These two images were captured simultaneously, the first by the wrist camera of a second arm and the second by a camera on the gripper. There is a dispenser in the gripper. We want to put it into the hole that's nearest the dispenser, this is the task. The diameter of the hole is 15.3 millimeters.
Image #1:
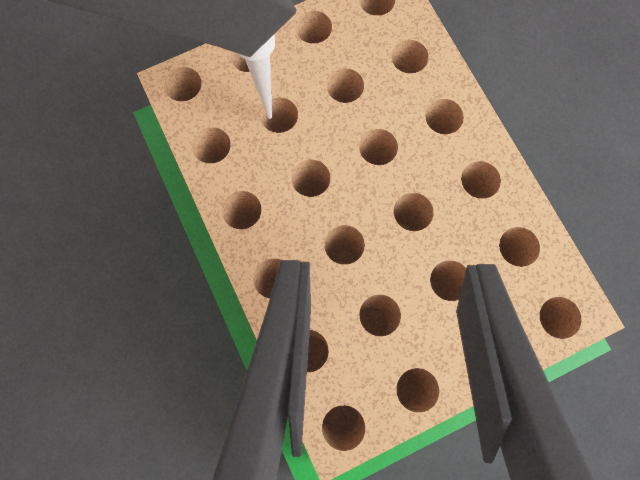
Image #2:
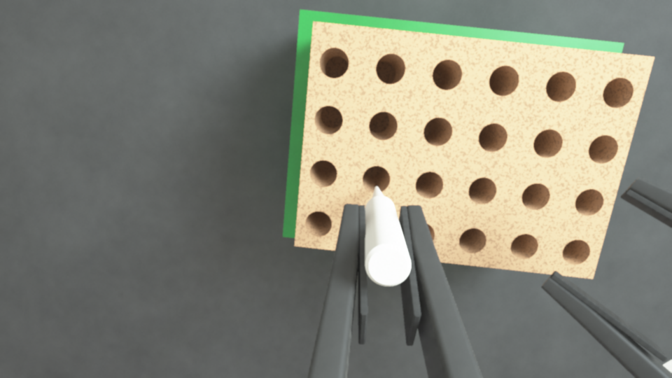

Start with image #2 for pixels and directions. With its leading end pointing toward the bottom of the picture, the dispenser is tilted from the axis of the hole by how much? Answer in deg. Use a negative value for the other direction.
1

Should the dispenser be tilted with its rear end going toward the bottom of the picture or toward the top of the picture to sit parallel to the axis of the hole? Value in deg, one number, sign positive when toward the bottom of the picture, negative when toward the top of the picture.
1

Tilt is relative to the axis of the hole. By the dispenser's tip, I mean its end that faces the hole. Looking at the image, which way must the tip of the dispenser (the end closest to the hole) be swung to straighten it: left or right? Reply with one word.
left

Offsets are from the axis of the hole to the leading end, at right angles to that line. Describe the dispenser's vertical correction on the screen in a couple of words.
Move it up

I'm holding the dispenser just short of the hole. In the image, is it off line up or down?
down
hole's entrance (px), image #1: x=279, y=115
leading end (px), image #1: x=269, y=116
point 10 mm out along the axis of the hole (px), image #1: x=276, y=103
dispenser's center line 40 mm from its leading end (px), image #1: x=257, y=57
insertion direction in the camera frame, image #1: [0.01, 0.22, 0.98]
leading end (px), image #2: x=376, y=187
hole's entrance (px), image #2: x=376, y=179
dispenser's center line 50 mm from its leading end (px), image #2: x=380, y=211
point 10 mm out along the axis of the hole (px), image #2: x=377, y=183
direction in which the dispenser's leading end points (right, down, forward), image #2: [0.07, -0.20, 0.98]
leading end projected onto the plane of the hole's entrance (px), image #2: x=376, y=186
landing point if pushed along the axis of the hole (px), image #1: x=270, y=120
